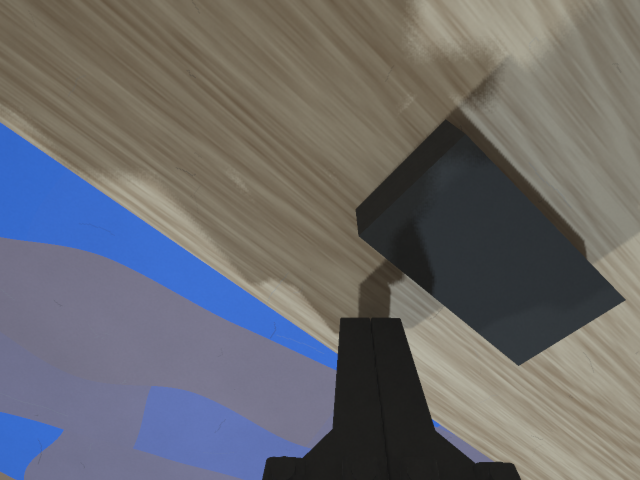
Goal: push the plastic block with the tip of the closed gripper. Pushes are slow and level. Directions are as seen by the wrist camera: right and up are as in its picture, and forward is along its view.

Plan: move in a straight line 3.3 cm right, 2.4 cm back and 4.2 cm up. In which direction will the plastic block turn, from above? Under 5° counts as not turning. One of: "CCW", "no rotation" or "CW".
CW

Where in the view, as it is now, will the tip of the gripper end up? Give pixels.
[515, 196]

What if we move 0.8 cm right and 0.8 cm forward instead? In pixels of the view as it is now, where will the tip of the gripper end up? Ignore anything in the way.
[391, 333]
